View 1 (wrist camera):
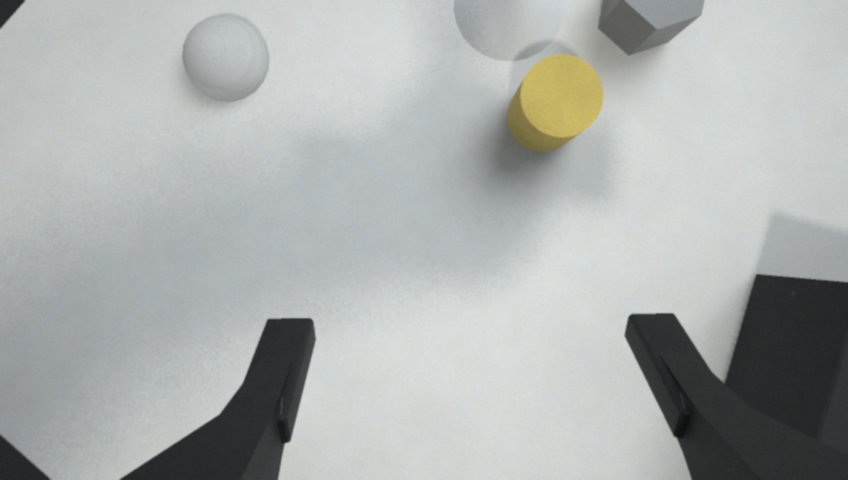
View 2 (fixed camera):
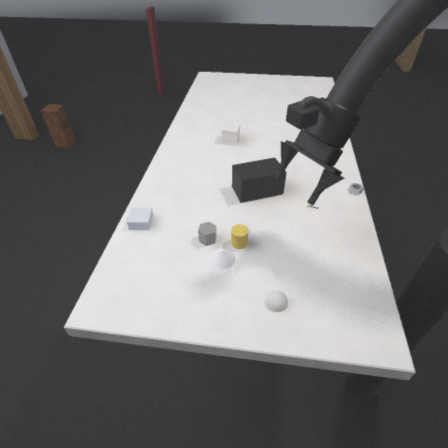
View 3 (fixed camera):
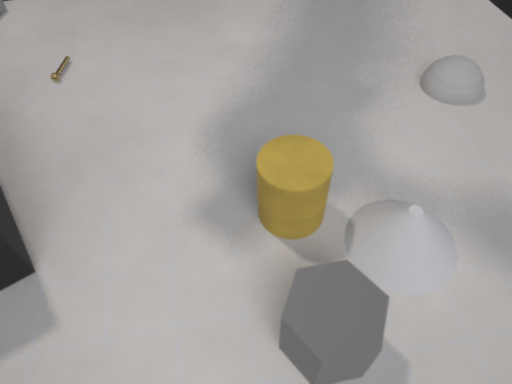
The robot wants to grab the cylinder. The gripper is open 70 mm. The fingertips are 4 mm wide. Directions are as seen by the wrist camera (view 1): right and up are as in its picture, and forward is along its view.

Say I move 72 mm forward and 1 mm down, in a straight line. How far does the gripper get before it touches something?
All the way

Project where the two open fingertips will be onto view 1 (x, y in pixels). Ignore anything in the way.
(355, 298) and (552, 295)

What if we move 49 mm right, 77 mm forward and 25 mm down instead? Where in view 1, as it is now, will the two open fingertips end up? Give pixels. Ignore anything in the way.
(490, 363) and (683, 360)

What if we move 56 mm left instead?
(68, 329) and (378, 324)

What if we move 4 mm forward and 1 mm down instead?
(318, 328) and (618, 324)

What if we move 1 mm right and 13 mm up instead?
(317, 271) and (627, 267)

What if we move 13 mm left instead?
(256, 329) and (566, 324)

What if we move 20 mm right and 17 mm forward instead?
(406, 318) and (680, 315)

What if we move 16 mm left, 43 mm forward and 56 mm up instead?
(289, 122) and (521, 118)

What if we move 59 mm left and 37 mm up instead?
(53, 166) and (363, 162)
